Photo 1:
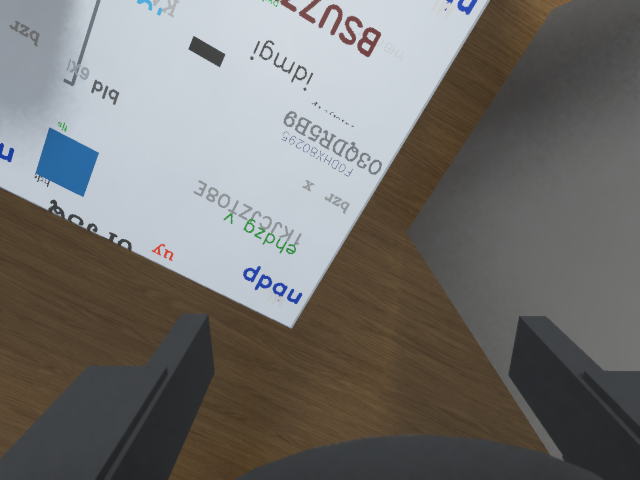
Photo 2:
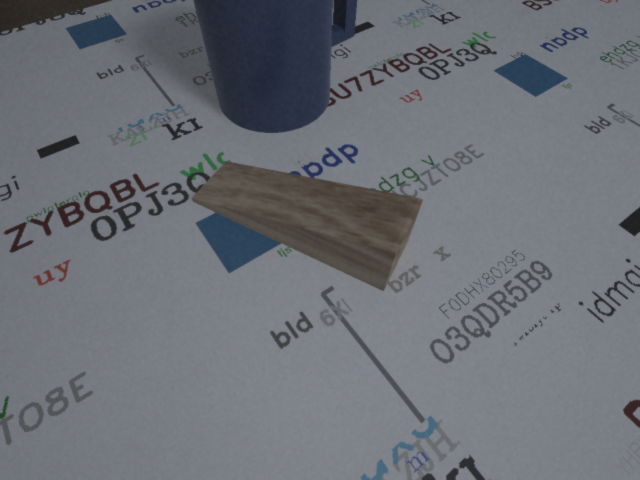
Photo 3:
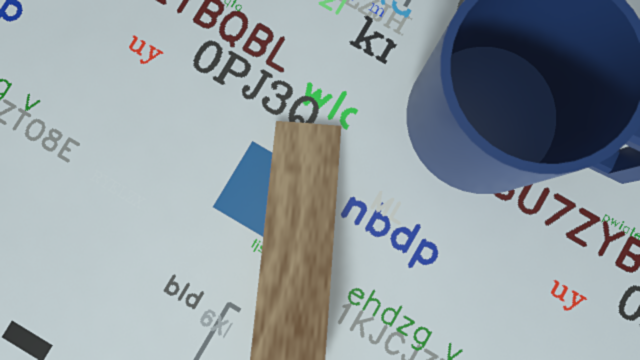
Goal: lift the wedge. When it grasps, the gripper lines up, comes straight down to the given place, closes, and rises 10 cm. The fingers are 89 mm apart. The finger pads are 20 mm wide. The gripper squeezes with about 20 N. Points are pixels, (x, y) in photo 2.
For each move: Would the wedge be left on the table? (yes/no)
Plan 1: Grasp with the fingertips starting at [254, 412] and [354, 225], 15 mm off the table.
yes
